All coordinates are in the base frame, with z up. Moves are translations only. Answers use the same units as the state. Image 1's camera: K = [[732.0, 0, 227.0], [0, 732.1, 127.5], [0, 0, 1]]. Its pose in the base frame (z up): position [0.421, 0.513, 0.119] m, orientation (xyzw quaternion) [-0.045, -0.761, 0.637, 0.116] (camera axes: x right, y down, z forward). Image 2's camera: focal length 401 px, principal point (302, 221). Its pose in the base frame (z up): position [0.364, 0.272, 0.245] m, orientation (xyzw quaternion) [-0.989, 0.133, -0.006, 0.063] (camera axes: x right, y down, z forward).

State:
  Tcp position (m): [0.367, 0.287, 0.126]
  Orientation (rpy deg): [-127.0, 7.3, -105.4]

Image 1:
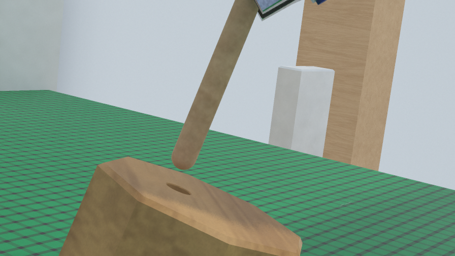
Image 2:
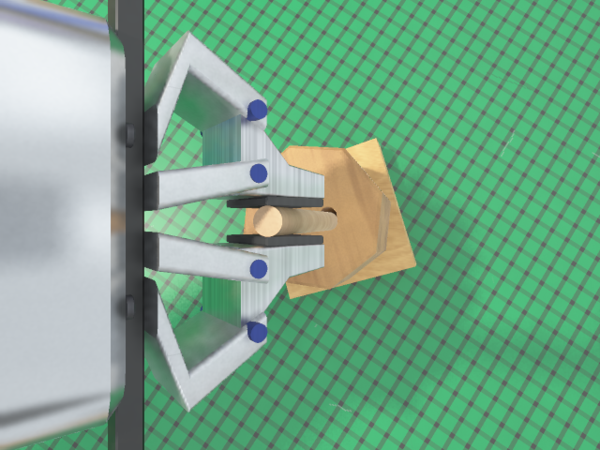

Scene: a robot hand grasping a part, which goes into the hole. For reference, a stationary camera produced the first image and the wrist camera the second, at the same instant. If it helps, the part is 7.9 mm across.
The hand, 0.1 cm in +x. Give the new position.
[0.368, 0.287, 0.126]
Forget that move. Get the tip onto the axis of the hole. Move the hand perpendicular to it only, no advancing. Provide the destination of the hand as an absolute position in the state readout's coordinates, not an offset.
[0.365, 0.290, 0.126]
